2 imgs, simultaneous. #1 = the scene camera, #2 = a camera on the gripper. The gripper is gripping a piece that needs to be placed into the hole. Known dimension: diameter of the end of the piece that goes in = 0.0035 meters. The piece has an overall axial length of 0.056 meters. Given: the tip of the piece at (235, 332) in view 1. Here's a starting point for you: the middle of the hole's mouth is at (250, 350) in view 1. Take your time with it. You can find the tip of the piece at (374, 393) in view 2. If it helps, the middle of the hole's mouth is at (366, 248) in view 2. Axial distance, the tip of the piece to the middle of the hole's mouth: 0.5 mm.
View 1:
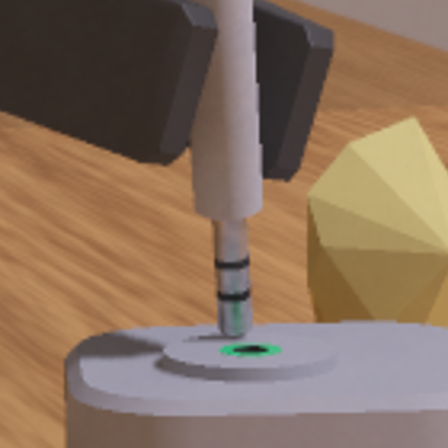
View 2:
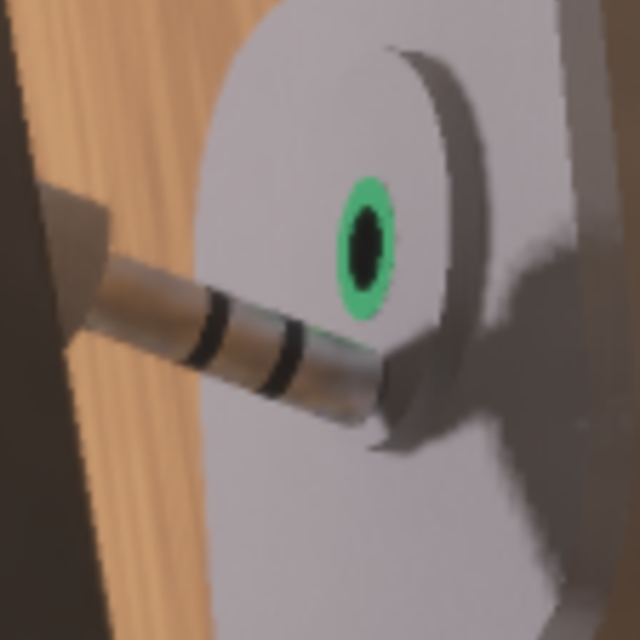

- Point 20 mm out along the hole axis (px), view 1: (250, 148)
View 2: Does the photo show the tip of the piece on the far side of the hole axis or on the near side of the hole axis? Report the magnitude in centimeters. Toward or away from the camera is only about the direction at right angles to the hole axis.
0.29 cm to the near side
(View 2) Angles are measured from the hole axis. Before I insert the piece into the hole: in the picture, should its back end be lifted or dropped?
Dropped
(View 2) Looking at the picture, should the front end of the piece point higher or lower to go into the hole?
higher
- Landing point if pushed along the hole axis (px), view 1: (235, 336)
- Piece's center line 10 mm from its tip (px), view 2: (161, 313)
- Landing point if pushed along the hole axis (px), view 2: (384, 394)
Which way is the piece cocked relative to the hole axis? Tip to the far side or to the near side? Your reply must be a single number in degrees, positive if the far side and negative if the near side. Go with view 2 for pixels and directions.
-1
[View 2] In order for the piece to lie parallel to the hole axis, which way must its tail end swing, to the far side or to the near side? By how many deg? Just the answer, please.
1° to the near side
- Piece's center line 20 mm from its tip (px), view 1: (225, 149)
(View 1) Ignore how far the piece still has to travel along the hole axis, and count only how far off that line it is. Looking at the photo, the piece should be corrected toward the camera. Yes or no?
Yes
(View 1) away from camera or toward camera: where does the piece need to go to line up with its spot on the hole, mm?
toward camera, 6.6 mm
